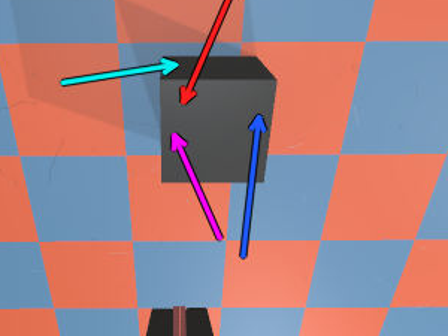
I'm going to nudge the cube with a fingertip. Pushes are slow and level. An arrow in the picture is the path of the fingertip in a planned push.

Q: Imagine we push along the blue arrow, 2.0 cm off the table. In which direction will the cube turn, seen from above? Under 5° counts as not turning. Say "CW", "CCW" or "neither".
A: CCW
